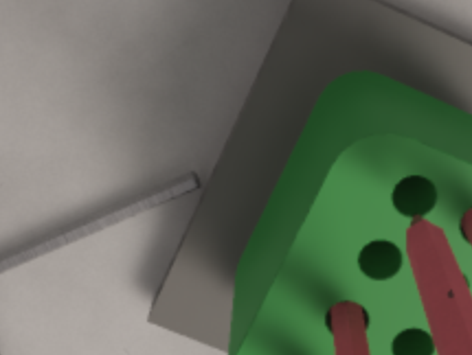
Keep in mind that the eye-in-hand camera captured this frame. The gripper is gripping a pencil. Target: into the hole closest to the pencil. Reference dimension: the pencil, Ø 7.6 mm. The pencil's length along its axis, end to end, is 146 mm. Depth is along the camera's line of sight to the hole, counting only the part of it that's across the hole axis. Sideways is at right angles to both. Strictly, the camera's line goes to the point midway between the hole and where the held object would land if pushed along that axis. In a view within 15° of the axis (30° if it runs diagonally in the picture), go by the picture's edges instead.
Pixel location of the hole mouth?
[414, 196]

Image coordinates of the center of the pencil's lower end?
[415, 215]

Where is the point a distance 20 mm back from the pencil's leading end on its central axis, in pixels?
[430, 256]

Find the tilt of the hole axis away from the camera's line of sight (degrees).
24

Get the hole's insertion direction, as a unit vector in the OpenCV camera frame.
[0.00, -0.30, 0.95]

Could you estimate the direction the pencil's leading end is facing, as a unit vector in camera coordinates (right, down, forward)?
[0.03, -0.24, 0.97]

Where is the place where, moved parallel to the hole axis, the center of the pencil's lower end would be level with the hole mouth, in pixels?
[410, 201]

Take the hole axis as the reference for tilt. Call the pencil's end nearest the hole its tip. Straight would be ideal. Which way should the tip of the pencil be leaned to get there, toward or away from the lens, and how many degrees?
Toward the lens, 4°
